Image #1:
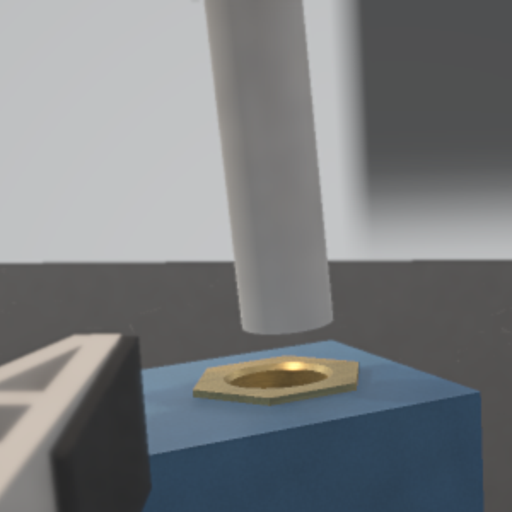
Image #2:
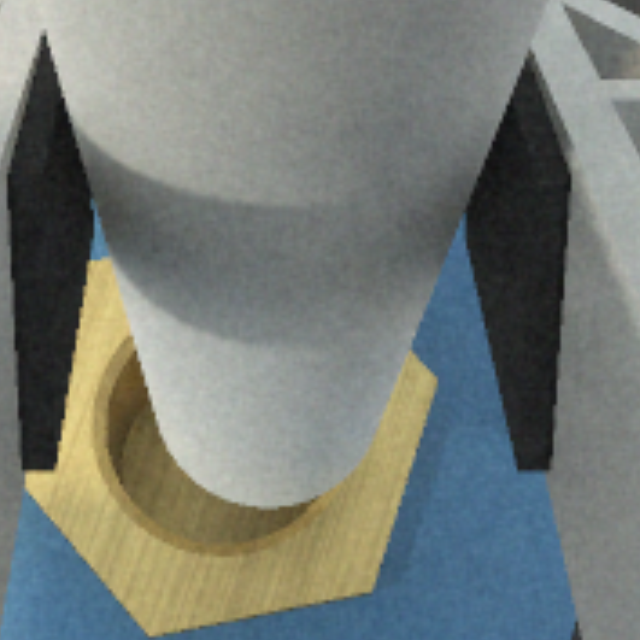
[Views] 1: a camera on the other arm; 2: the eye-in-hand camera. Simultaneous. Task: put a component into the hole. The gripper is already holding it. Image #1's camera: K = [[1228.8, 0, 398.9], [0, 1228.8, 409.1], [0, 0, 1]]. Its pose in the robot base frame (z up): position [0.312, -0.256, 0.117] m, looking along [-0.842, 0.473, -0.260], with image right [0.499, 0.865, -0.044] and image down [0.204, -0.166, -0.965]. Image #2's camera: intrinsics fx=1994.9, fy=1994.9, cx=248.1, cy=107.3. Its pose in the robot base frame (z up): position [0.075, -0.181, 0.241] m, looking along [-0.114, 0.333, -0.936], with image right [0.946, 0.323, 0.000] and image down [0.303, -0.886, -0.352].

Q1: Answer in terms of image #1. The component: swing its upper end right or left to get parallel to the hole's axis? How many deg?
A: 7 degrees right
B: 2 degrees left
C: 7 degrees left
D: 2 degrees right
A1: D

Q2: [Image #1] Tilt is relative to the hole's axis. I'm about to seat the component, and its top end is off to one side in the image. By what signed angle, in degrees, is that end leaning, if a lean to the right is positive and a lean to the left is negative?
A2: -2°

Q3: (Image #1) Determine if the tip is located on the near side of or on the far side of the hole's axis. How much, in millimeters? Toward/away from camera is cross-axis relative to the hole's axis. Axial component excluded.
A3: 2.9 mm to the near side

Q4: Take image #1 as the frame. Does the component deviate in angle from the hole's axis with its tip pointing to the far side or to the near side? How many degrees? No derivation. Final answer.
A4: 2 degrees to the far side

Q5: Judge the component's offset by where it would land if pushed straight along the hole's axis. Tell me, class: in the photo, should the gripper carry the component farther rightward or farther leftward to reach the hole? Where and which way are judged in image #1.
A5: It should carry it farther leftward.
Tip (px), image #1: x=287, y=323
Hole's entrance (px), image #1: x=278, y=375
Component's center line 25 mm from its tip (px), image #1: x=276, y=211
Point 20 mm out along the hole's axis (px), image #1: x=272, y=288
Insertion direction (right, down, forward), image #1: [0.04, 0.96, 0.26]
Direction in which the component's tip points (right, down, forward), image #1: [0.08, 0.95, 0.29]
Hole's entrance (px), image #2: x=223, y=422
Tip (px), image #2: x=268, y=391
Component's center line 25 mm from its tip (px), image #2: x=270, y=336
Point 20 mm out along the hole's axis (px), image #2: x=221, y=374
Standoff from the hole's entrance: 12.5 mm
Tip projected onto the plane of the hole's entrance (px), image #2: x=266, y=420
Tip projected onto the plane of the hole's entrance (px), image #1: x=291, y=377

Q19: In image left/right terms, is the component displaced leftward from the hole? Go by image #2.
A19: No

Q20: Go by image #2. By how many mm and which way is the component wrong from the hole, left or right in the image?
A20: 4.1 mm right
